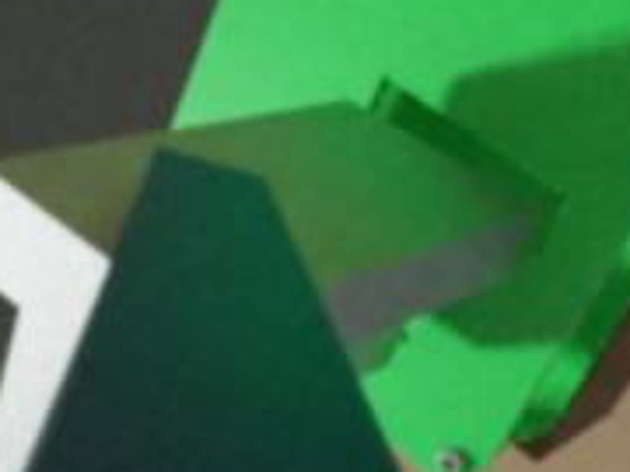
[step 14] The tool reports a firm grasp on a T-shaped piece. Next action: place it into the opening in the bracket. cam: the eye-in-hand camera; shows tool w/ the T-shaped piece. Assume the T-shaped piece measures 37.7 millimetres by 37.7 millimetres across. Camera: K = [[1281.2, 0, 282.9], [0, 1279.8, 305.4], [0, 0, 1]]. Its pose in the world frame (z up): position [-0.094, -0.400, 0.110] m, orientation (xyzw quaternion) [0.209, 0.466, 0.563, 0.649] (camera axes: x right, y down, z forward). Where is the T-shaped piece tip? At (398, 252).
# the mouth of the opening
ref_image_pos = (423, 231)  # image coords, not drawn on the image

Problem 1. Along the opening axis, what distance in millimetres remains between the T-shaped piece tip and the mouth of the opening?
8.8 mm
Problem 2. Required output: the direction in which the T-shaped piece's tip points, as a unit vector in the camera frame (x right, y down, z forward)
[0.61, -0.22, 0.76]
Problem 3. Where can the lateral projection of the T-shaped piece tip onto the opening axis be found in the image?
(396, 239)
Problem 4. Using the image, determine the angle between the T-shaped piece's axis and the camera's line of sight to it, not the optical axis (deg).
34.6°
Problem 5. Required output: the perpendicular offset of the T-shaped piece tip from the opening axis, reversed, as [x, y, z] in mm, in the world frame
[1.0, -1.0, -1.8]
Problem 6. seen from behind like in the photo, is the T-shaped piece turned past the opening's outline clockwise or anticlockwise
anticlockwise
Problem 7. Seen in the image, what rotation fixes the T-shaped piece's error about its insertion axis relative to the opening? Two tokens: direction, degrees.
clockwise 3.9
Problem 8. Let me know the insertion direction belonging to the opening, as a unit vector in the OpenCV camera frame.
[0.59, -0.20, 0.78]
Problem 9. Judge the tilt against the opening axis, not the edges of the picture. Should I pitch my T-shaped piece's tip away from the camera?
Yes.
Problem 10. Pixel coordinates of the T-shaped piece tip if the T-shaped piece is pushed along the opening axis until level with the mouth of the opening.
(425, 244)
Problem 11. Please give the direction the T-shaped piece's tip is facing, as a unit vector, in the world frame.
[0.72, 0.69, -0.04]
